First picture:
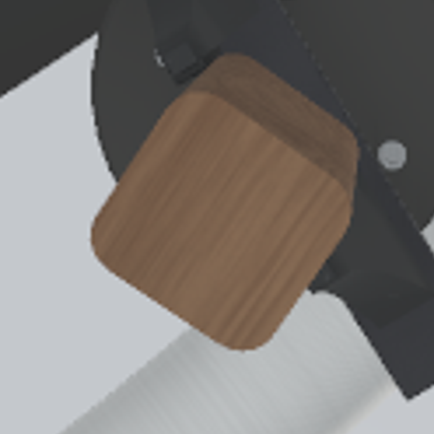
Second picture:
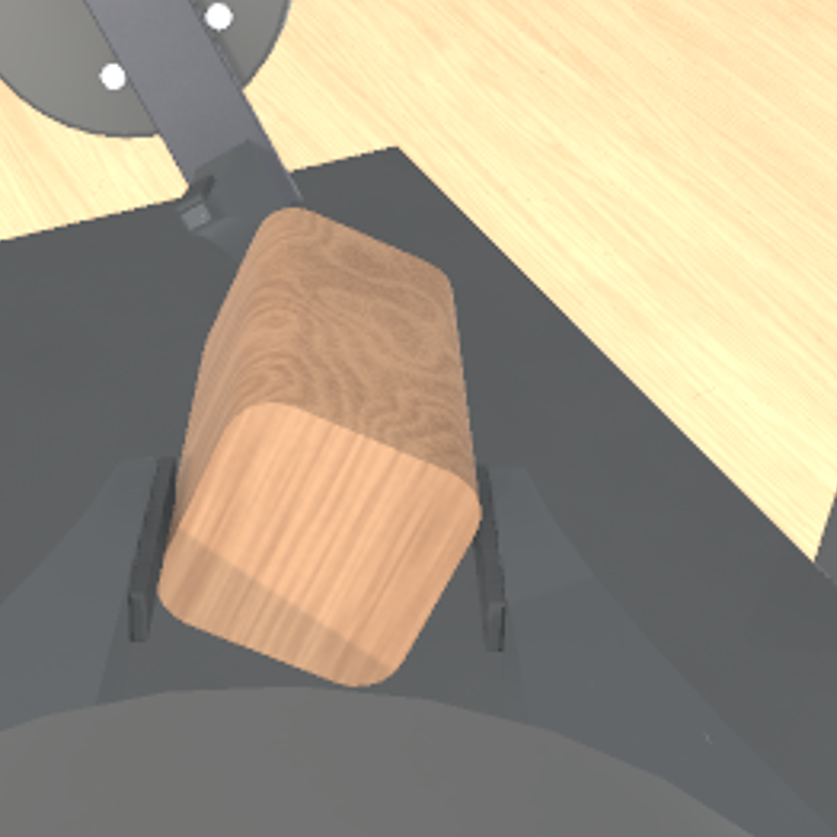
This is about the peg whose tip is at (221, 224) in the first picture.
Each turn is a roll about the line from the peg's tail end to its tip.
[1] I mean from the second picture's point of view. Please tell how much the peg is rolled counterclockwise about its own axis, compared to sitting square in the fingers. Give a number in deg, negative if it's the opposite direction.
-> -23
